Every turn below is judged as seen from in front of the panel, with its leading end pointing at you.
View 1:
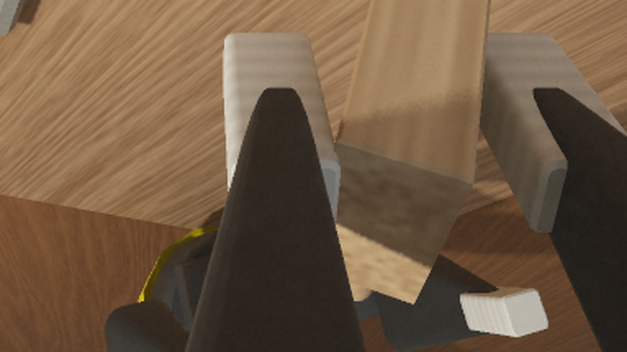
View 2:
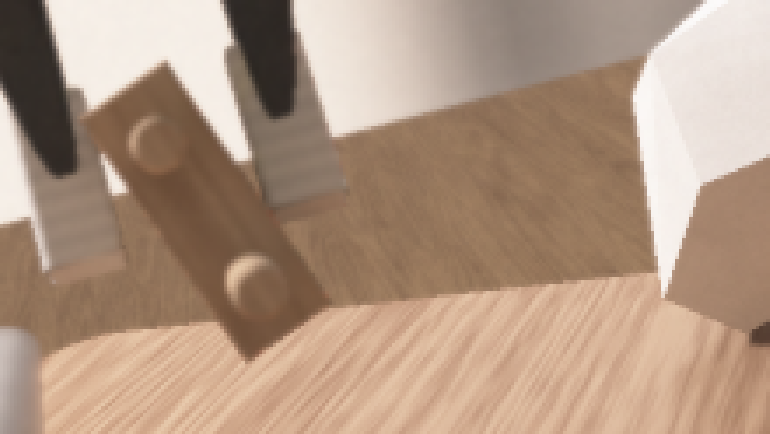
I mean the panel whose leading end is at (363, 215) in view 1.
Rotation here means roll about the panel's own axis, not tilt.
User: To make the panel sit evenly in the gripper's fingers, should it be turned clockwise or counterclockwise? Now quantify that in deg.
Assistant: 19° clockwise
